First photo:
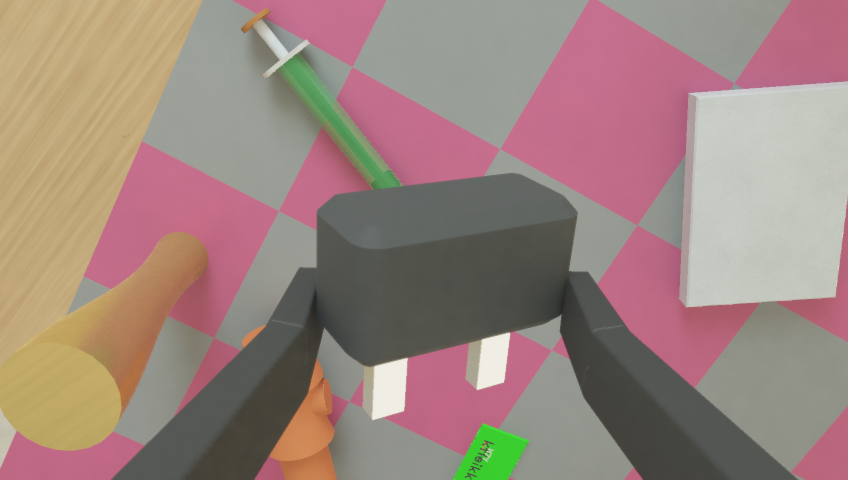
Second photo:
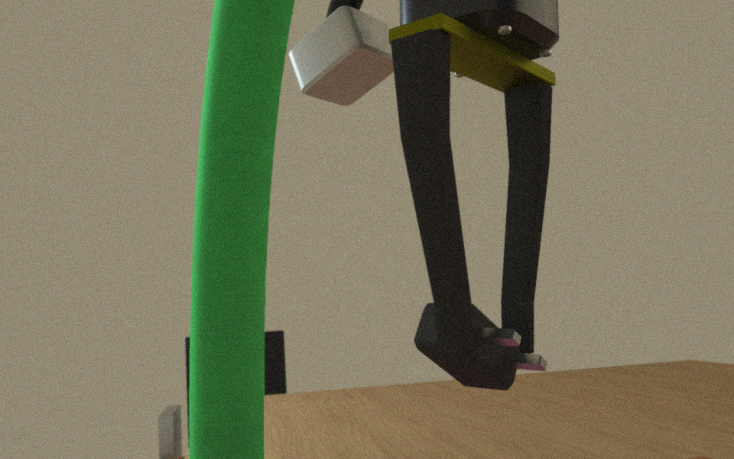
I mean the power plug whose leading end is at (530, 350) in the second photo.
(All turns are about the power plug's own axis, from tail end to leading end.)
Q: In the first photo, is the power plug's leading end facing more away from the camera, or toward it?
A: Away
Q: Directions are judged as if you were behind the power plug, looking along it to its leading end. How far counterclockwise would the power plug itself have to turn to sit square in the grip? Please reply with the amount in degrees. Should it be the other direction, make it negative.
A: -29
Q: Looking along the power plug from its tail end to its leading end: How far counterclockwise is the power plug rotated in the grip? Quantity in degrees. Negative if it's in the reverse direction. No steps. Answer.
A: 29
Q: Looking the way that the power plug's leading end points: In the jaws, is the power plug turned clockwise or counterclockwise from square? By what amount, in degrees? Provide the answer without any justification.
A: 29° counterclockwise
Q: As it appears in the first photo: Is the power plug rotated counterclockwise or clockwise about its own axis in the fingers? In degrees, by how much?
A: 29° counterclockwise
